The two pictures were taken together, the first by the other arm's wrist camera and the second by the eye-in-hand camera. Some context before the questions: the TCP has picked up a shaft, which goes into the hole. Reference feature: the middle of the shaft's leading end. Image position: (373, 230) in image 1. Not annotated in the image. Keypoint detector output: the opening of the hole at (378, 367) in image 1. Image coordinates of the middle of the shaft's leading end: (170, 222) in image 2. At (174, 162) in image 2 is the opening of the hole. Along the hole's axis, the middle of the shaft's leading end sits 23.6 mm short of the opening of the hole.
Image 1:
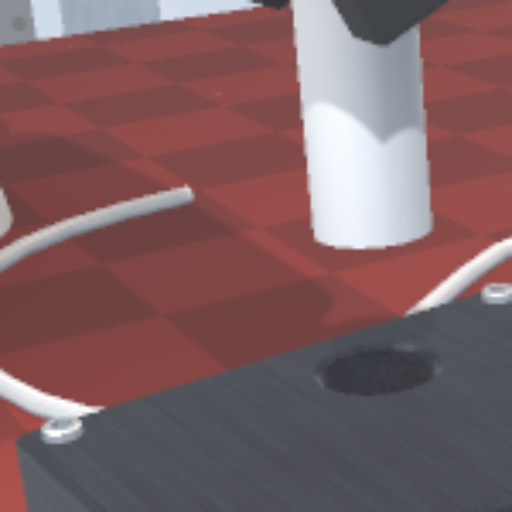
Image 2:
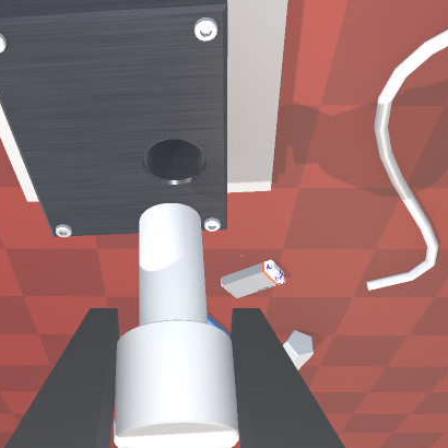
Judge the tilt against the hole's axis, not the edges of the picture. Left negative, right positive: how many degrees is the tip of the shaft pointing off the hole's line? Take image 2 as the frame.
-2°
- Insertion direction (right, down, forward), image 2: [0.00, -0.83, 0.56]

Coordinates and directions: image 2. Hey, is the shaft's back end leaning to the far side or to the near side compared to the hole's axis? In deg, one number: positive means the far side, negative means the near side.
1
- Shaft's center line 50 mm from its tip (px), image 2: (175, 381)
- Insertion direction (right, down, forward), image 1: [0.04, 0.93, 0.36]
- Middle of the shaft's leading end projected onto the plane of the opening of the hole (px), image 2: (170, 163)

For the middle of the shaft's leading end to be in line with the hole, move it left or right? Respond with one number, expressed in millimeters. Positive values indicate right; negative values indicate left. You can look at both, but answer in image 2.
1.3

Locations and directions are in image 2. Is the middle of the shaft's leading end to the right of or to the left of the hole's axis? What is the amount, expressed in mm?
Left, 1.3 mm

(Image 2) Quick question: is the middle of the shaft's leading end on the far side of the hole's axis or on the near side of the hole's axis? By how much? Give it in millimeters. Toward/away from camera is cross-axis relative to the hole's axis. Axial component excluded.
Far side, 0.5 mm
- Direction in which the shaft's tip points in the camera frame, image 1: [0.04, 0.94, 0.33]
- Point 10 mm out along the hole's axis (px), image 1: (373, 309)
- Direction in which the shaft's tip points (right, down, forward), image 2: [-0.03, -0.84, 0.55]
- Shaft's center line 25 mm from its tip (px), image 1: (360, 69)
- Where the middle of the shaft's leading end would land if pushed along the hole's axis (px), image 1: (384, 369)
